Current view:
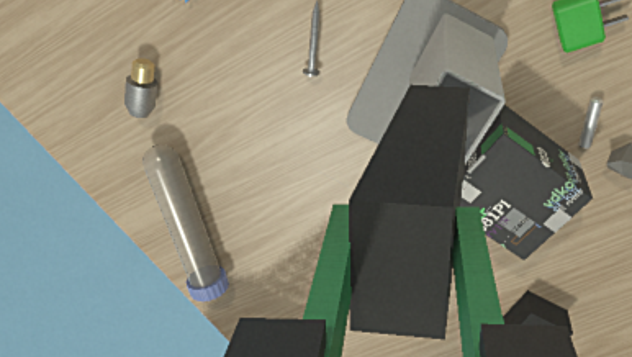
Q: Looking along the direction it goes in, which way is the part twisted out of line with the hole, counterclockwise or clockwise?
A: It's twisted 26° counterclockwise out of line.
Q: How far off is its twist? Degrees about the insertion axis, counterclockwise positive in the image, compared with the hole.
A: +26
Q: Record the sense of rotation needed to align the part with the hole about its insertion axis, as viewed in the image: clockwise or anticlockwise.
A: clockwise
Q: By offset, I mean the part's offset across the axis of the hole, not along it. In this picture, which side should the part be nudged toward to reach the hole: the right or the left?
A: It should be nudged toward the right.
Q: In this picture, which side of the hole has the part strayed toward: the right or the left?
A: It has strayed toward the left.
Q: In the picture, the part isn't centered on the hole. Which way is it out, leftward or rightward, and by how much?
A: Leftward, 7.2 mm
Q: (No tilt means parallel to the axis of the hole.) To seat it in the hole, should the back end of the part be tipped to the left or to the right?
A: right
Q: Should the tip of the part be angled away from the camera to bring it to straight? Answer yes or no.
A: no
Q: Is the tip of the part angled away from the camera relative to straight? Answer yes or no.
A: yes
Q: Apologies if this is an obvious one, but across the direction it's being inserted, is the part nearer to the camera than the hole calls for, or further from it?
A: nearer
